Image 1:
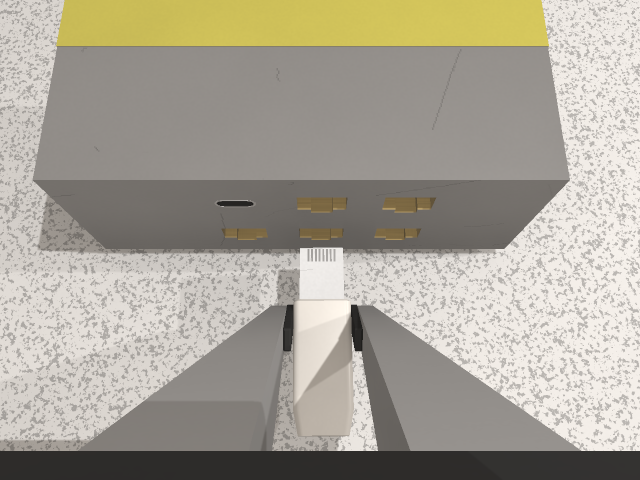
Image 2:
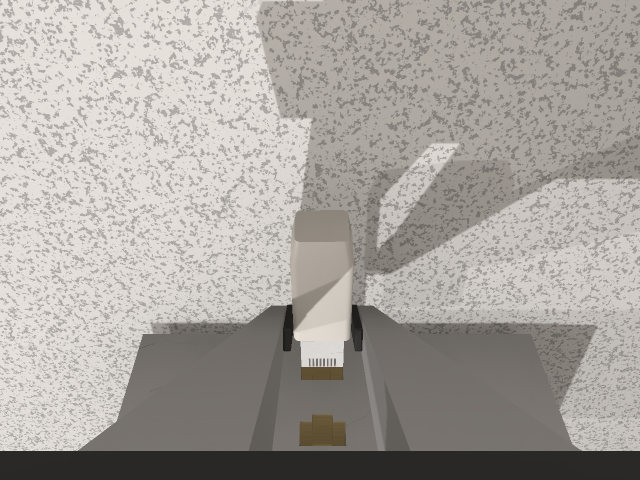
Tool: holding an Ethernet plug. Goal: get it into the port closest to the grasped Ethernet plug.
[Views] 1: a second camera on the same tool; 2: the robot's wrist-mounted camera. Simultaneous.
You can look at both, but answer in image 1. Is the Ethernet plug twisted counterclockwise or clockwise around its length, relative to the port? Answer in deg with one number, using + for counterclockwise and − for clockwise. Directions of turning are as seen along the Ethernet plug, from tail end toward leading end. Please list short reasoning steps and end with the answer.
Across its leading end, its midline runs from [300, 251] to [342, 251]
Matched to the port, that would run from [300, 251] to [342, 251]
So it's rolled about 0°
So: 0
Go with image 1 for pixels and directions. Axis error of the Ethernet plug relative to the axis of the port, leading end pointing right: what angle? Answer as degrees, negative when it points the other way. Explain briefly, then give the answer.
Leading end at [321, 251]
30 mm back along its center line: [322, 362]
If it were straight, that would be at [321, 362]
The difference has a component of 1.0 px right
At about 3.9 px/mm, that's 1.0 / 3.9 = 0.3 mm
Its tail end leans asin(0.3 / 30) = 1° that way, so its leading end points left
So: -1
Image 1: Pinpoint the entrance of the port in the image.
[321, 233]
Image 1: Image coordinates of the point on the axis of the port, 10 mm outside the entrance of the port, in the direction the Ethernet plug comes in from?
[321, 267]
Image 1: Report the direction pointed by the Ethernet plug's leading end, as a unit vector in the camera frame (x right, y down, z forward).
[-0.01, -0.94, 0.34]
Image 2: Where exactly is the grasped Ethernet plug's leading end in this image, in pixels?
[322, 358]
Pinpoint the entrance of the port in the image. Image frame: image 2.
[322, 369]
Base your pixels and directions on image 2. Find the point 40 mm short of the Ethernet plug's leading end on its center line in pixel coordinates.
[321, 251]
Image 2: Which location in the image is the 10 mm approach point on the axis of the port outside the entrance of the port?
[322, 347]
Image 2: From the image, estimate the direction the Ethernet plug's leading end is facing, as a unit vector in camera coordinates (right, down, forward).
[0.01, 0.77, 0.64]
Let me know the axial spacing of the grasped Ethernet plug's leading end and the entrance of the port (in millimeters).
5.3 mm
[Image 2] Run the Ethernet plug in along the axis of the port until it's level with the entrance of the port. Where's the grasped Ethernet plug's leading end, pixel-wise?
[322, 369]
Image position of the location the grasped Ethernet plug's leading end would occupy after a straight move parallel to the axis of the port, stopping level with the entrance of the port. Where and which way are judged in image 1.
[321, 233]
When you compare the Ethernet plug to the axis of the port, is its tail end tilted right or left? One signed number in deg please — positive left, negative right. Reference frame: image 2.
0
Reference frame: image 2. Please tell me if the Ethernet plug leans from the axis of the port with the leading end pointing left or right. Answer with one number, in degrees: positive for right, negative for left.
0
